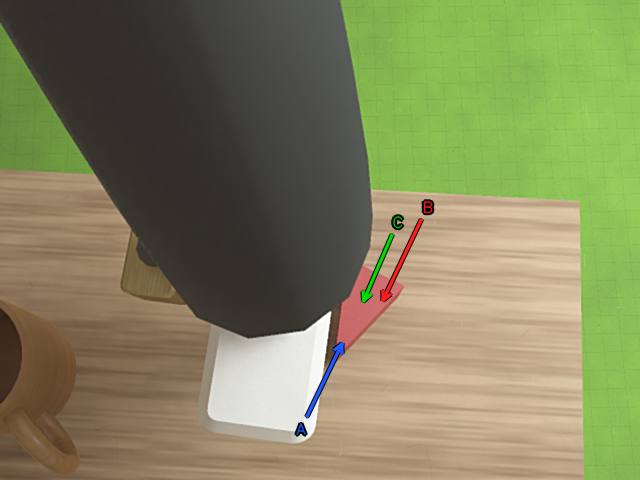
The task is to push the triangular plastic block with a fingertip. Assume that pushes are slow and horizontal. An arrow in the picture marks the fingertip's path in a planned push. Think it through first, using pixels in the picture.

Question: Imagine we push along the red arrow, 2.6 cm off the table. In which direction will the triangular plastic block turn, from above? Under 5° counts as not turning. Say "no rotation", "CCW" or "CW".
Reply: Center of mass: (360, 306)
Path: (421, 220) to (383, 299)
Looking along the push, its line passes 0.9 cm left of the center of mass.
Pushing on the left turns it clockwise.
Answer: CW
